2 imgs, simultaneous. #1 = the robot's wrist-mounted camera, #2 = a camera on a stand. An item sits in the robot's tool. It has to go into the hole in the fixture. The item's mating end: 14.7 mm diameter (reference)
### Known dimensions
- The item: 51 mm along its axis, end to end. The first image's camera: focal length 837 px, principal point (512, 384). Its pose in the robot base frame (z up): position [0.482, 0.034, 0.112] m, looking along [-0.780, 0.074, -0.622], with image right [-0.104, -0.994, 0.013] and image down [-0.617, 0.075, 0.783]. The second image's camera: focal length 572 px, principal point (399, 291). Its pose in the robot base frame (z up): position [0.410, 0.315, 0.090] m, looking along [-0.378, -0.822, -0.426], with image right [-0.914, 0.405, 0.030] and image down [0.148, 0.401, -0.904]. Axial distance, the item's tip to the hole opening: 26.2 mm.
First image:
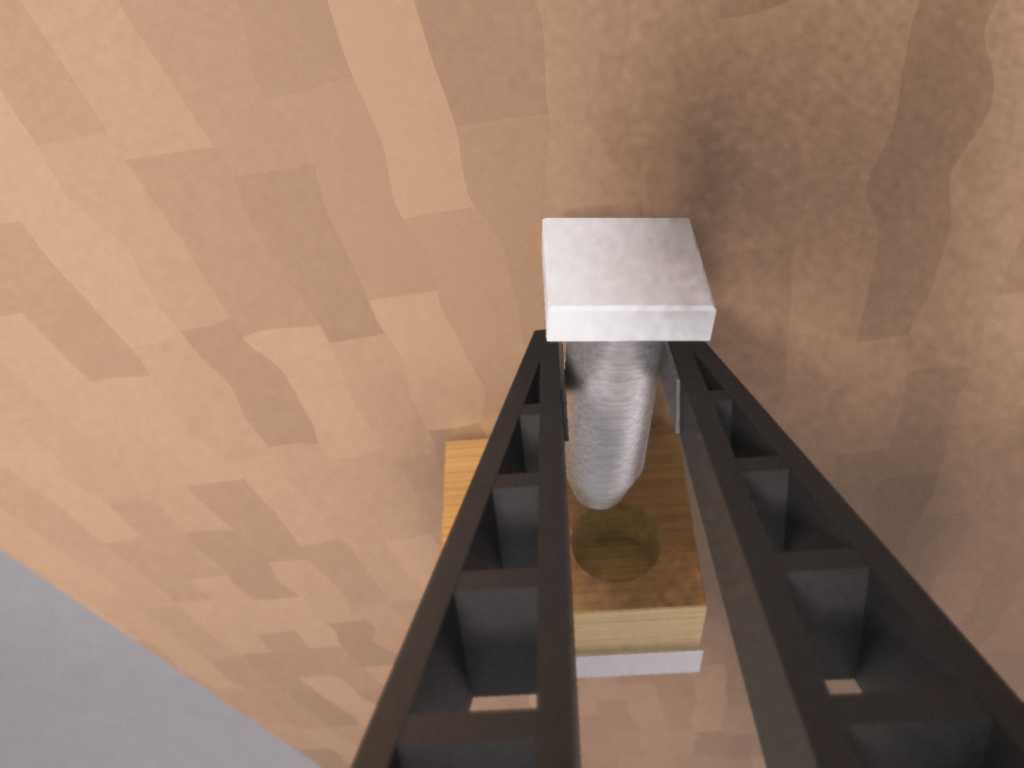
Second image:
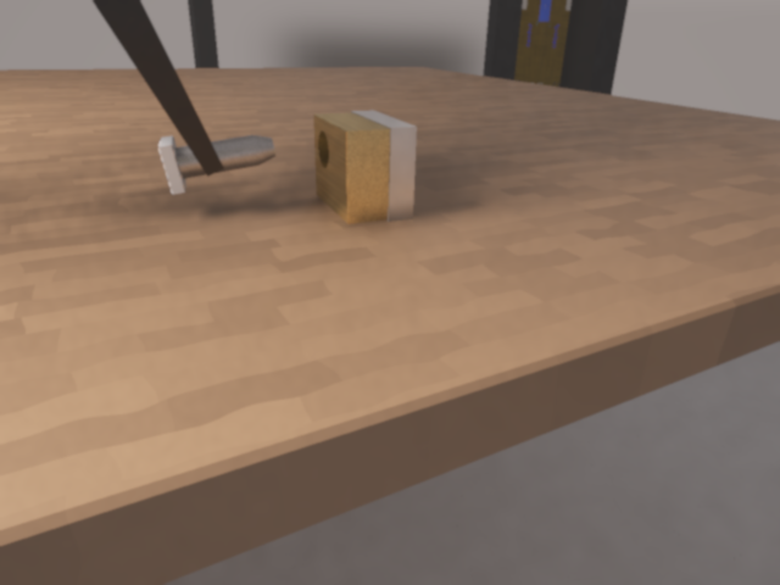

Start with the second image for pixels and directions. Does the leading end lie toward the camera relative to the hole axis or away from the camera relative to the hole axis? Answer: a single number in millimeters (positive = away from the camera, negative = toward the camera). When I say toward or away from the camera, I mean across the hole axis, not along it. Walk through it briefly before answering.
The second image: leading end at (273, 147), hole at (323, 149)
The first image: leading end at (598, 489), hole at (615, 541)
Let g be the gap along the axis, d the offset away from the second image's camera, and s the offset downward in the second image
s ≈ -2.4 mm
In the second image it looks 24.1 mm out along the axis: 0.96 g + 0.28 d = 24.1
In the first image it looks -3.0 mm across the axis (right is positive): 0.96 d - 0.27 s = -3.0
Solving: g = 26.2 mm, d = -3.8 mm
Answer: -3.8
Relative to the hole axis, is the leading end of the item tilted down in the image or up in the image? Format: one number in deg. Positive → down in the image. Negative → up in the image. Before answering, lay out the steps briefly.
Leading end at (273, 147)
50 mm back along its center line: (167, 165)
If it were straight, that would be at (164, 152)
The difference has a component of 12.9 px down in the image
At about 2.24 px/mm, that's 12.9 / 2.24 = 5.8 mm
Its rear end leans asin(5.8 / 50) = 7° that way, so its leading end points up in the image
Answer: -7
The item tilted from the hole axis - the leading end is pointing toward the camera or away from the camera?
Toward
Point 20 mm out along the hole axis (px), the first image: (614, 491)
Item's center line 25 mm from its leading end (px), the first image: (609, 390)
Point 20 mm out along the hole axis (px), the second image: (284, 151)
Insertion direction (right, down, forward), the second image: [0.91, -0.15, 0.38]
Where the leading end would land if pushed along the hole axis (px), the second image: (325, 144)
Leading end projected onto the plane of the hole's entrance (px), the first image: (601, 555)
